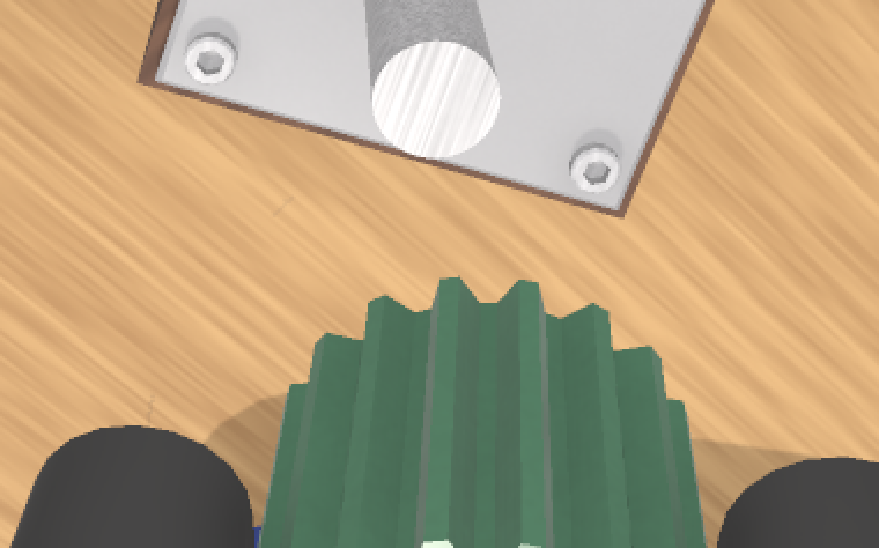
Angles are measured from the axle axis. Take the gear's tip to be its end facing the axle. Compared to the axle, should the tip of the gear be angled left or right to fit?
Left.

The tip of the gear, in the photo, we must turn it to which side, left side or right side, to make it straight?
left

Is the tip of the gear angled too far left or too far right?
Too far right

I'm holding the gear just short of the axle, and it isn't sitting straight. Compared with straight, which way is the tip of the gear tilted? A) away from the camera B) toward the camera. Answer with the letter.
B

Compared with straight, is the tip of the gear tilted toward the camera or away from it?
The tip is tilted 4° toward the camera.

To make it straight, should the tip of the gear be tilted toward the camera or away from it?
The tip should be tilted 4° away from the camera.

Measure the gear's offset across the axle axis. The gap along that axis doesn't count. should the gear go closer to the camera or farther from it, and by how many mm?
closer to the camera, 3.9 mm

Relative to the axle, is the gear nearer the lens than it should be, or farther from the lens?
Farther
